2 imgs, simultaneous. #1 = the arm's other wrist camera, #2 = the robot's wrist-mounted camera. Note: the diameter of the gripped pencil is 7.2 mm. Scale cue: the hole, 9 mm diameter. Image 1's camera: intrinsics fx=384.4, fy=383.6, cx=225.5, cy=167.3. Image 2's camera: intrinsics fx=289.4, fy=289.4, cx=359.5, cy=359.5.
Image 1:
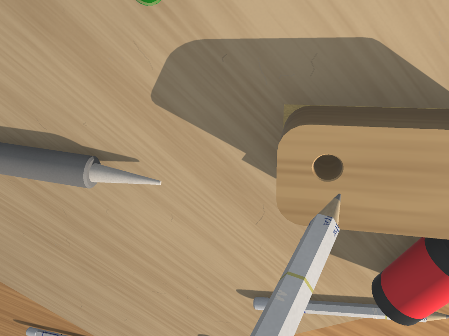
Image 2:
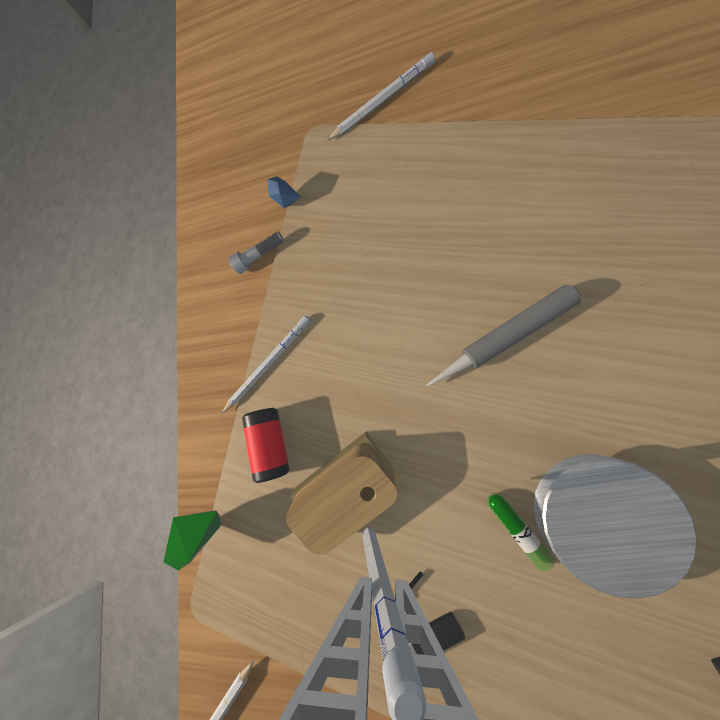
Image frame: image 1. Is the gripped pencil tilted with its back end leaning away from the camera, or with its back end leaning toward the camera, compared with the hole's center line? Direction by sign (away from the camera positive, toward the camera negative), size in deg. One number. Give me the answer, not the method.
9
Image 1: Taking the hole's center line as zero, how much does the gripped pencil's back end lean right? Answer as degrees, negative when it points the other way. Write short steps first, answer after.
Leading end at [339, 194]
30 mm back along its center line: [299, 278]
If it were straight, that would be at [344, 267]
The difference has a component of 46.4 px left
At about 5.14 px/mm, that's 46.4 / 5.14 = 9.0 mm
Its back end leans asin(9.0 / 30) = 17° that way, so its leading end points right
Answer: -17
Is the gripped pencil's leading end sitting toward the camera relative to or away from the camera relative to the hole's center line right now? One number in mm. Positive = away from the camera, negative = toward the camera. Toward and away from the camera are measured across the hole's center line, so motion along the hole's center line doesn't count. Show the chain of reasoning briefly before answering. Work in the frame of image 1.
Image 1: leading end at [339, 194], hole at [327, 167]
Image 2: leading end at [367, 527], hole at [368, 494]
Let g be the gap along the axis, d the offset away from image 1's camera, and s the offset to the right in image 1
s ≈ 3.1 mm
In image 1 it looks 7.0 mm out along the axis: 0.41 g + 0.91 d - 0.03 s = 7.0
In image 2 it looks 16.0 mm out along the axis: 0.5 g - 0.58 d + 0.65 s = 16.0
Solving: g = 24.3 mm, d = -3.2 mm
Answer: -3.2
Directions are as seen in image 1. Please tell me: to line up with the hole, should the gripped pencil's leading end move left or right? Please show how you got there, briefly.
Leading end at [339, 194], hole at [327, 167]
Gap along the axis ≈ 24.4 mm
Pushed straight in, it lands at [337, 158]
Its miss has a component of 9.9 px right
Scale that way ≈ 3.24 px/mm
Offset = 9.9 / 3.24 = 3.1 mm
Answer: left
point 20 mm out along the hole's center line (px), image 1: [327, 197]
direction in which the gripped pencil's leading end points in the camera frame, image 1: [0.48, -0.54, 0.69]
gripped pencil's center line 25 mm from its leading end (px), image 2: [371, 544]
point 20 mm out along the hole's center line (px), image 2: [367, 514]
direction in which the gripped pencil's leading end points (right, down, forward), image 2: [-0.05, 0.24, 0.97]
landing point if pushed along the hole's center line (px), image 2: [368, 501]
